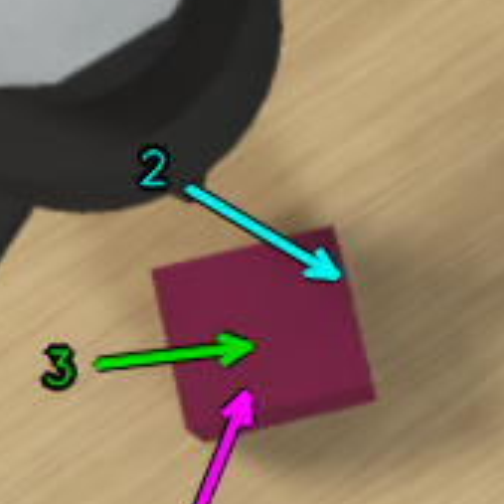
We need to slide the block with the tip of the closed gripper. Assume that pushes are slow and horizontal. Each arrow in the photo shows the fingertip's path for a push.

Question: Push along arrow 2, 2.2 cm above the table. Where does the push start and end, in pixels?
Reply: From (190, 189) to (334, 274)

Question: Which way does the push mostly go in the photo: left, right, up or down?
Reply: right

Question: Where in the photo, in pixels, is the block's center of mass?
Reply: (266, 337)

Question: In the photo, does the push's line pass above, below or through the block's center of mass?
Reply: Above it

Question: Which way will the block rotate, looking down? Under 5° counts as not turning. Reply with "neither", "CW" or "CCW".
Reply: CW
